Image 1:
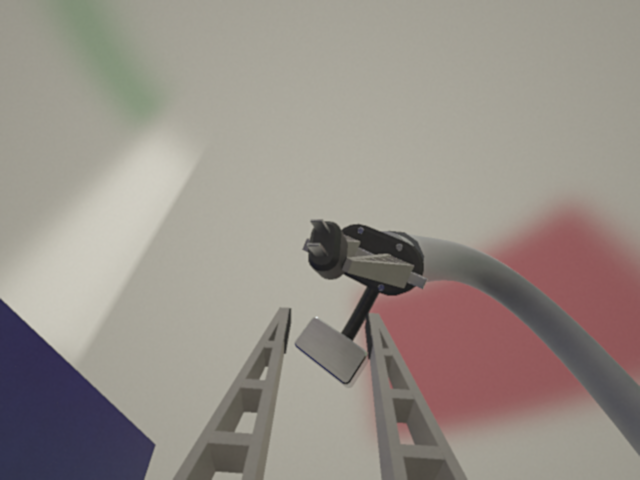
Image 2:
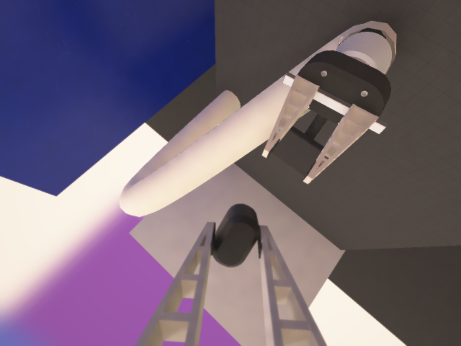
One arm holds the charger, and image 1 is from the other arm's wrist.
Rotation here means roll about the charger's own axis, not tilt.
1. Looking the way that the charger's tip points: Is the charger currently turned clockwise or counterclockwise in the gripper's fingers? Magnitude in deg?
25° clockwise

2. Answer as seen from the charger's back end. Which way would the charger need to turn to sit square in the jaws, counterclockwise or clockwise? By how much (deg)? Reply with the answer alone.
25° counterclockwise

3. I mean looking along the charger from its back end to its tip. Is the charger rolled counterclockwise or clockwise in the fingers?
Clockwise
